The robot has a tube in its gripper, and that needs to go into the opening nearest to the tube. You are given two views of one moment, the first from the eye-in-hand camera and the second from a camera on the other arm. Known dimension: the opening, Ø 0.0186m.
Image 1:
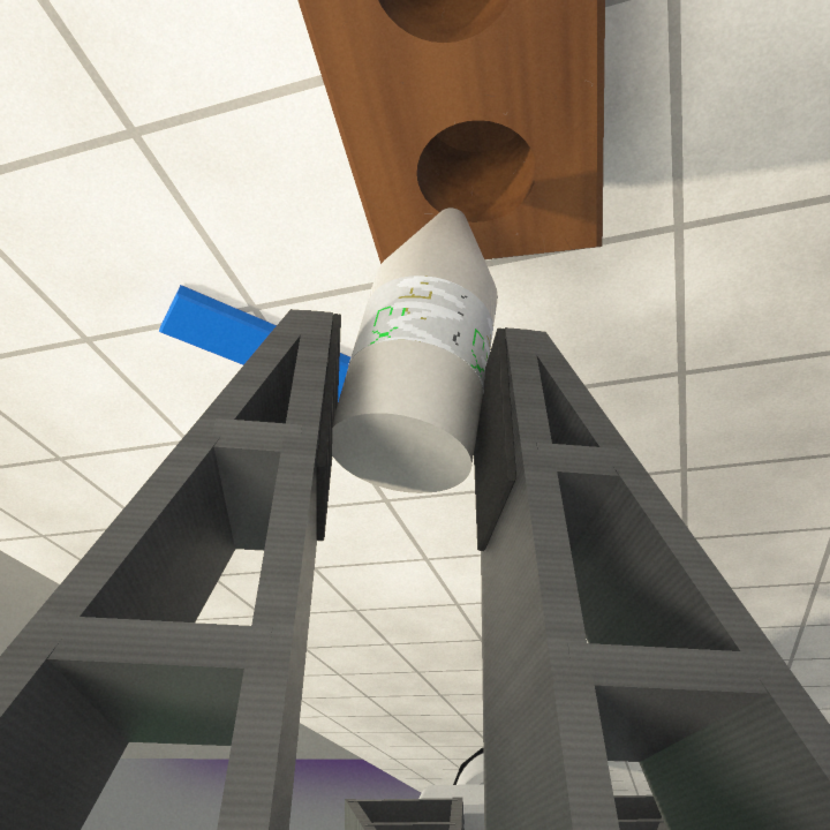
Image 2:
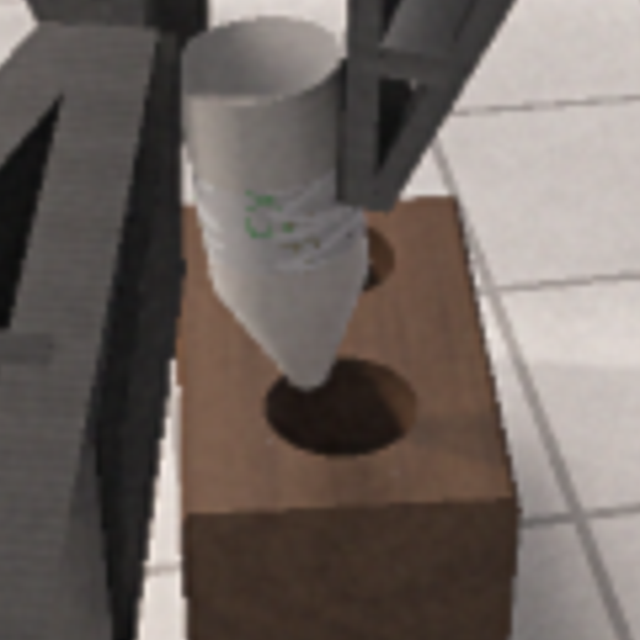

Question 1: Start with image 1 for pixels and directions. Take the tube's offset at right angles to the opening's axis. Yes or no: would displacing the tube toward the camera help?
Yes

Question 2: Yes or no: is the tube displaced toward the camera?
No

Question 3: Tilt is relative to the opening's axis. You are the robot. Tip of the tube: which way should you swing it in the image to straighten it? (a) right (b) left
b

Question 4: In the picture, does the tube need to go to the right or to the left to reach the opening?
It needs to go to the right.
